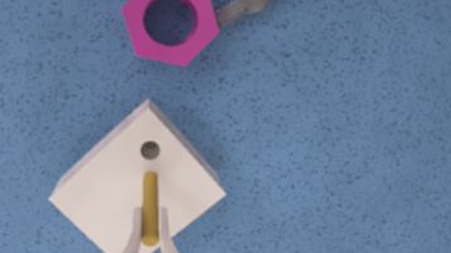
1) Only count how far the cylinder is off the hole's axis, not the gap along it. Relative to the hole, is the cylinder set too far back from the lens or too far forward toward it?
Too far back from the lens, 10.8 mm.
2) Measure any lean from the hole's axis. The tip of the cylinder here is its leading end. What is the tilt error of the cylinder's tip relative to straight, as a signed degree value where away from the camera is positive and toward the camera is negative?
-19°
